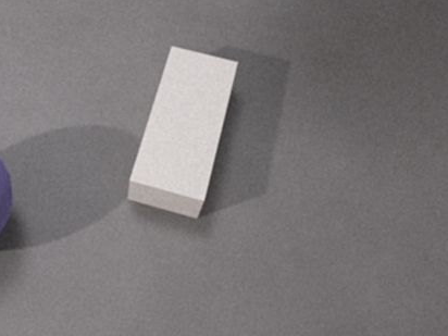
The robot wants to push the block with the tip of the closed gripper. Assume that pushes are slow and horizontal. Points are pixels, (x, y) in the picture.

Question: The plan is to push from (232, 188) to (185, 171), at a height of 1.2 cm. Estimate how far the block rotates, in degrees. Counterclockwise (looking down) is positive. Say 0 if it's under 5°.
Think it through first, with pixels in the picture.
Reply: In the picture, it goes mostly left.
The center of mass is at (183, 129).
The push's line passes below the center of mass.
Pushing left, below the center of mass, turns it clockwise.
Answer: -18
